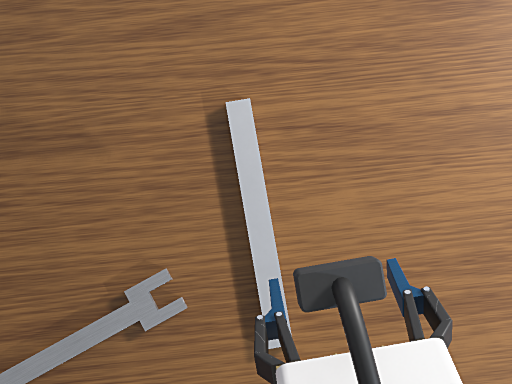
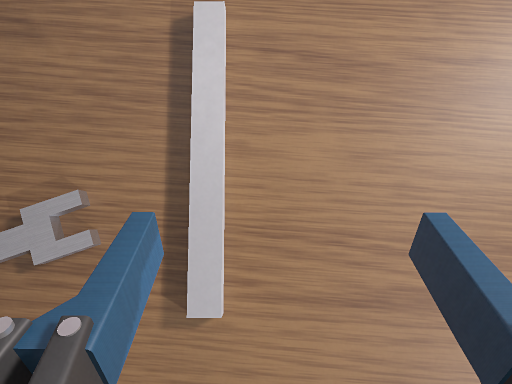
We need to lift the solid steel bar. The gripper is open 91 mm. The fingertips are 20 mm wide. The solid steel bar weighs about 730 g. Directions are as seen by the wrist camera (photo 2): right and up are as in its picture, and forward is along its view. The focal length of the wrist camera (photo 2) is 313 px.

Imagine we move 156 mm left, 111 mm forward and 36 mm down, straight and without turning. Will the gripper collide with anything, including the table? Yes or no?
No

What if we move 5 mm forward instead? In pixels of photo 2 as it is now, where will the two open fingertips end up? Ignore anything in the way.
(164, 232) and (407, 232)

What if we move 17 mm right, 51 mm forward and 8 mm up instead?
(222, 205) and (398, 205)

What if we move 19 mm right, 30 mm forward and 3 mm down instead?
(222, 231) and (424, 231)
